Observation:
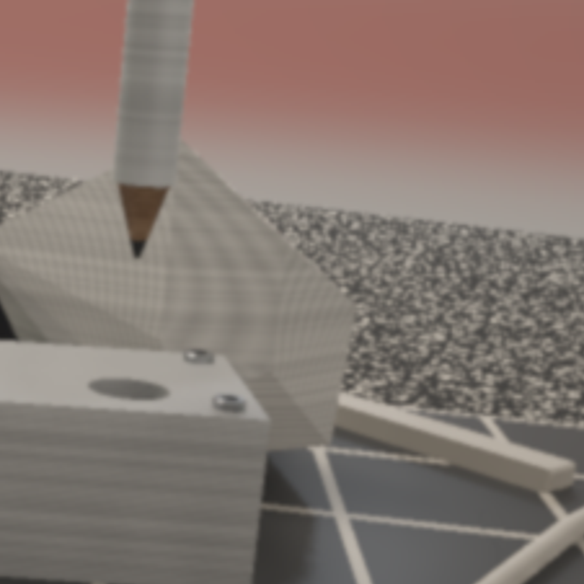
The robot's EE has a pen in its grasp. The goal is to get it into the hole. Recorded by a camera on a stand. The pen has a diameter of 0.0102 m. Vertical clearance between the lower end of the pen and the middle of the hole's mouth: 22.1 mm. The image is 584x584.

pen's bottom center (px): (136,257)
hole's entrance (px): (129,389)
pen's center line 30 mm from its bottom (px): (153,72)
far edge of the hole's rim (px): (129,378)
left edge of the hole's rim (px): (87,384)
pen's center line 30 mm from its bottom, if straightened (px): (154,72)
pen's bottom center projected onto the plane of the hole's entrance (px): (124,388)
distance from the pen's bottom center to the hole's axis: 0.7 mm
